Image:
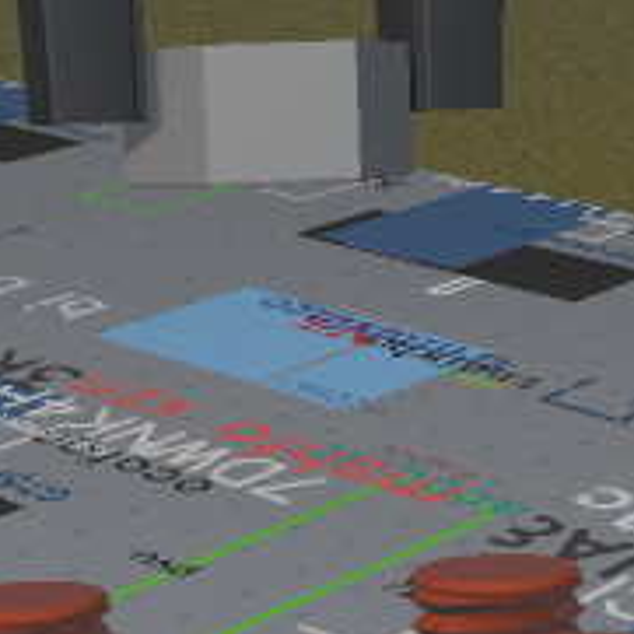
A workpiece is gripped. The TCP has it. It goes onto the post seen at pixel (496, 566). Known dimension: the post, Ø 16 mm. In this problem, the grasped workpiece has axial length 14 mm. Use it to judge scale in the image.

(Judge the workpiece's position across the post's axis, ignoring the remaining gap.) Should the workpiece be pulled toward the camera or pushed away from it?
pulled

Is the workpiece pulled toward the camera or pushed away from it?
pushed

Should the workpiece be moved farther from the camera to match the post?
No

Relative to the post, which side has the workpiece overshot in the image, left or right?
Left
